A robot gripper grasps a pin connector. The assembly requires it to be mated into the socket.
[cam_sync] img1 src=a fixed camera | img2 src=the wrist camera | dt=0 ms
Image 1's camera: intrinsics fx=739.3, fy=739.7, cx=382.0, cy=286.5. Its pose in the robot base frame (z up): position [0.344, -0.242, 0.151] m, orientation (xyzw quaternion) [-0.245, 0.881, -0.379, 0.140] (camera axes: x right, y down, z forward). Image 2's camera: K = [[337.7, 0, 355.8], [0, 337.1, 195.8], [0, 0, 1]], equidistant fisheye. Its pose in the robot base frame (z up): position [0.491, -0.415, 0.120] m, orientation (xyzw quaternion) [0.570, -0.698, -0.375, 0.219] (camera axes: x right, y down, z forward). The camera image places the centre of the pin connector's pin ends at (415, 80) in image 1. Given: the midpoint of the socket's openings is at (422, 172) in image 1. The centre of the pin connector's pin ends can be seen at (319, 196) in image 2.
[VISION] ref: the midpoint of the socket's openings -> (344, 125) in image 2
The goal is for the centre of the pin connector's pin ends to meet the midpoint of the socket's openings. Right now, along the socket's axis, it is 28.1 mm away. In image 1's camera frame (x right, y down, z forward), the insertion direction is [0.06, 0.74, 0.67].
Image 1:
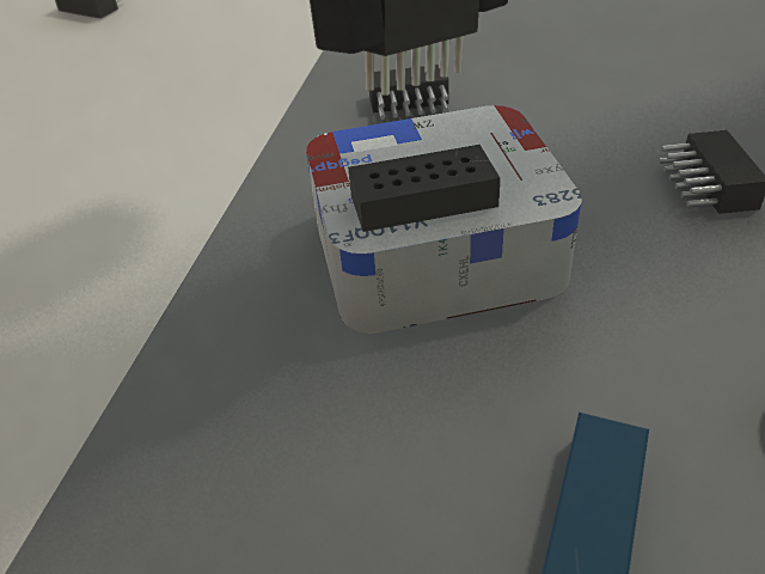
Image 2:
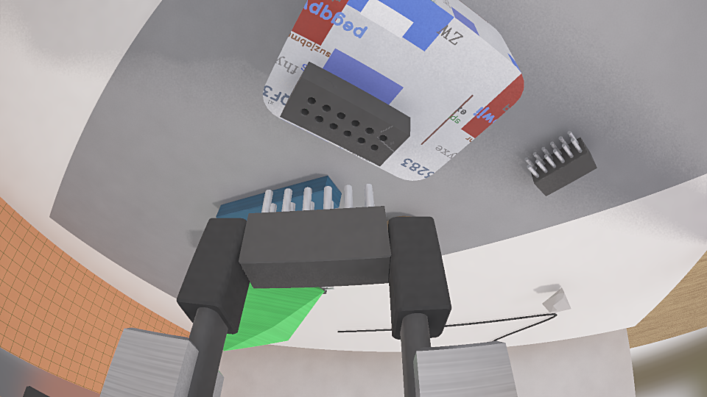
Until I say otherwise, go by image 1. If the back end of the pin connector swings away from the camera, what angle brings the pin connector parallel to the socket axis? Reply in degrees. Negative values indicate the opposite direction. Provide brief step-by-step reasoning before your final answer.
Leading end at (415, 80)
10 mm back along its center line: (416, 37)
If it were straight, that would be at (414, 40)
The difference has a component of 3.4 px away from the camera
At about 1.84 px/mm, that's 3.4 / 1.84 = 1.8 mm
Its back end leans asin(1.8 / 10) = 10° that way, so its leading end points towards the camera
So: -10

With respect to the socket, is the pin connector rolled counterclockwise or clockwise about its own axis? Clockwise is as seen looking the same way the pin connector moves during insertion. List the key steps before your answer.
Across its leading end, its midline runs from (404, 77) to (426, 83)
Matched to the socket, that would run from (411, 76) to (419, 84)
So it's rolled about 32° counterclockwise
So: Counterclockwise

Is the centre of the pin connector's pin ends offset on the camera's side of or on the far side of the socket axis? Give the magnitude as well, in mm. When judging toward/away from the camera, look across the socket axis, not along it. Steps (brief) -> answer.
Image 1: leading end at (415, 80), socket at (422, 172)
Image 2: leading end at (319, 196), socket at (344, 125)
Let g be the gap along the axis, d the offset away from image 1's camera, and s the offset to the right in image 1
s ≈ -1.1 mm
In image 1 it looks 22.0 mm out along the axis: 0.83 g + 0.56 d = 22.0
In image 2 it looks 19.2 mm out along the axis: 0.64 g - 0.65 d + 0.41 s = 19.2
Solving: g = 28.2 mm, d = -2.5 mm
So: 2.5 mm to the camera's side

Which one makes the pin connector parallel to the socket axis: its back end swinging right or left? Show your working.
Leading end at (415, 80)
10 mm back along its center line: (416, 37)
If it were straight, that would be at (414, 40)
The difference has a component of 2.2 px right
At about 4.3 px/mm, that's 2.2 / 4.3 = 0.5 mm
Its back end leans asin(0.5 / 10) = 3° that way, so its leading end points left
So: Left

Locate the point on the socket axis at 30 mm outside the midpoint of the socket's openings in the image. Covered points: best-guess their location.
(419, 67)

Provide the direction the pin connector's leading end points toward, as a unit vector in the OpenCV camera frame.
[0.00, 0.85, 0.53]

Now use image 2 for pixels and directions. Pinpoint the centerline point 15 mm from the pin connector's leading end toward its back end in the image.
(317, 243)

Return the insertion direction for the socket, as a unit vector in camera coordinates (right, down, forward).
[0.12, -0.77, 0.62]

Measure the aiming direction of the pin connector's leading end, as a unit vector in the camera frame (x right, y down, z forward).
[-0.05, -0.71, 0.70]

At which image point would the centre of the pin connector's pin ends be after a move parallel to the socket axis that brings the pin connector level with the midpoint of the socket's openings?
(336, 127)

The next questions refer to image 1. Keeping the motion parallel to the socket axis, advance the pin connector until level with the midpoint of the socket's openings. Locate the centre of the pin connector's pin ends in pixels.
(418, 177)

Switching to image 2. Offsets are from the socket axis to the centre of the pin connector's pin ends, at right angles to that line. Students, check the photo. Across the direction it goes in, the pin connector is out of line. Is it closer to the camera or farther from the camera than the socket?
Farther
